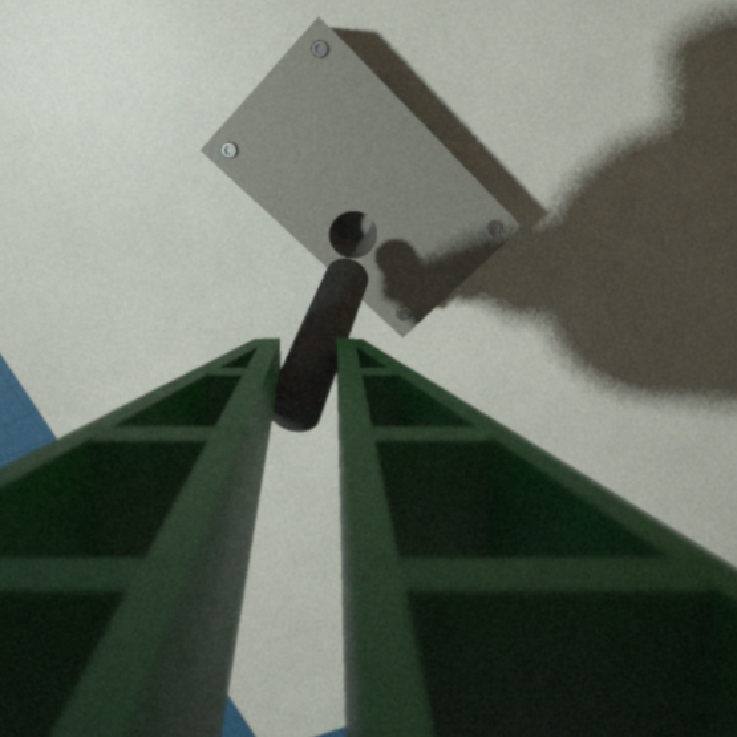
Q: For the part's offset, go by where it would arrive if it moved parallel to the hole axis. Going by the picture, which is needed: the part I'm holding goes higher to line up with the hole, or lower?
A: higher
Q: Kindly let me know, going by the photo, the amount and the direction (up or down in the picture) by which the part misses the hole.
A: Down, 3 mm
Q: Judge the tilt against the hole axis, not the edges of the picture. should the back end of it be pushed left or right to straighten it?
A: right
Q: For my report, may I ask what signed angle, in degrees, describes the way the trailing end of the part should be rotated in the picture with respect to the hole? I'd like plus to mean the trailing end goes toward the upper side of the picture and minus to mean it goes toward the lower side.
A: +15°
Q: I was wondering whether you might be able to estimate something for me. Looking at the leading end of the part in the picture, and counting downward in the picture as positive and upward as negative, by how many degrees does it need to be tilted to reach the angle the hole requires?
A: +15°
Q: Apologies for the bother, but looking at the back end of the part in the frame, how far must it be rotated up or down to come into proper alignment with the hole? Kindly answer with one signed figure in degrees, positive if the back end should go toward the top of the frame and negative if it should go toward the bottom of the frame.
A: +15°
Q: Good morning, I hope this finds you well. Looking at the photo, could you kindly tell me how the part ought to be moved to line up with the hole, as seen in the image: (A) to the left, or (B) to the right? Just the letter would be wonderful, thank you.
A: B
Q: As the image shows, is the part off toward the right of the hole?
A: No
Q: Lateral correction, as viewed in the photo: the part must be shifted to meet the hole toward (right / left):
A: Right
